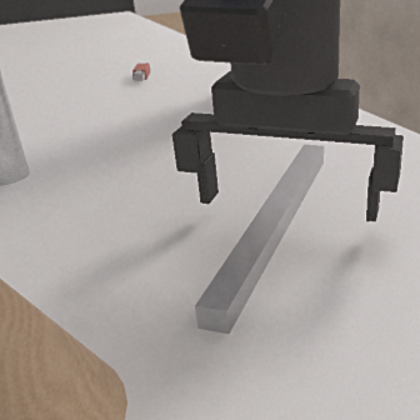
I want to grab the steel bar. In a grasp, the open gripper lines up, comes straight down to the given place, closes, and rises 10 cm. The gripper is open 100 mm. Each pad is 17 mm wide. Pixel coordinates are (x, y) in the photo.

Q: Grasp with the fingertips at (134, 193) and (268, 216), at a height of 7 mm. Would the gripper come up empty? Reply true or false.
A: true
